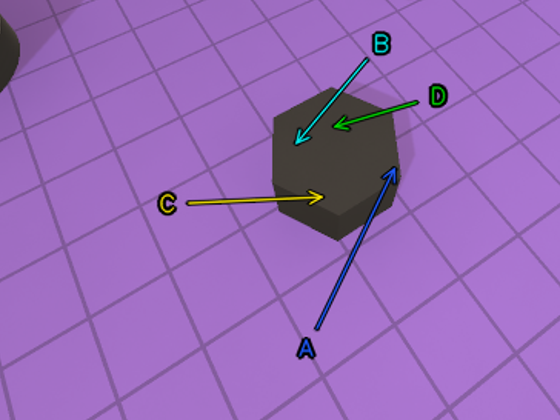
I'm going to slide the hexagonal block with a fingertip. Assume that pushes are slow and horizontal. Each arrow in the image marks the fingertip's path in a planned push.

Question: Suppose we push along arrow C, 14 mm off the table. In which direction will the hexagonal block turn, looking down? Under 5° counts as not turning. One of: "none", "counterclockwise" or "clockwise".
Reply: counterclockwise
